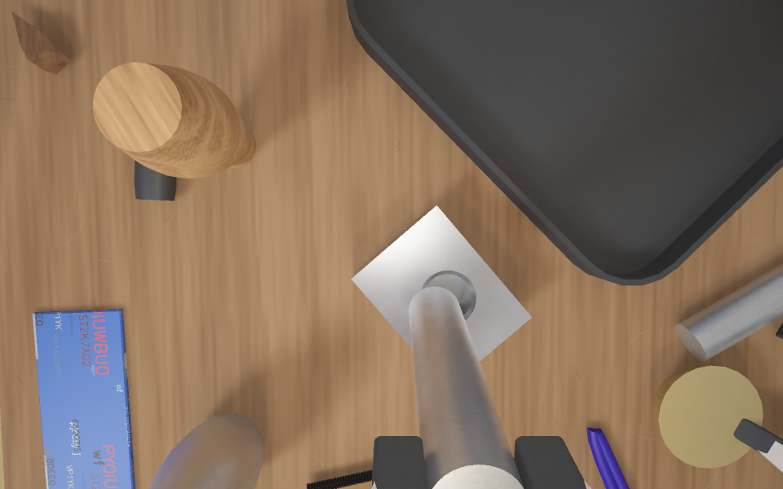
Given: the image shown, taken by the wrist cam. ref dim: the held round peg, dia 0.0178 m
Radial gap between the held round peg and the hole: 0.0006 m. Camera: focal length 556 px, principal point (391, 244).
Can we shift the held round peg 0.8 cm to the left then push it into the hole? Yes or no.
No. That move goes the wrong way. Swing the held round peg's back end 9° toward the top of the picture, pivoting on its tip. Shift the held round peg 0.8 cm to the right. Then push it straight in.
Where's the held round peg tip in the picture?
(434, 310)
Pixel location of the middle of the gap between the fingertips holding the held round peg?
(467, 467)
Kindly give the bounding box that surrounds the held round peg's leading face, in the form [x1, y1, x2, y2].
[408, 286, 459, 334]
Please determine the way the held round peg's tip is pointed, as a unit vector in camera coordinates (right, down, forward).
[0.00, -0.23, 0.97]
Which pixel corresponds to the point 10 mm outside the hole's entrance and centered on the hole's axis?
(451, 303)
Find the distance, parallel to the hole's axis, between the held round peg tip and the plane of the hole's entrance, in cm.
Hard to tell from nearly end-on: probably 0.5 to 2.8 cm. A look from the side would help.
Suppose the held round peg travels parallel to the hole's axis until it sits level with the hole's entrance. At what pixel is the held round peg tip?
(428, 299)
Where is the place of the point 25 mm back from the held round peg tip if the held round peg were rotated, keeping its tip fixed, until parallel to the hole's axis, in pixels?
(441, 326)
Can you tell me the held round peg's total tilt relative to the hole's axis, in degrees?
9
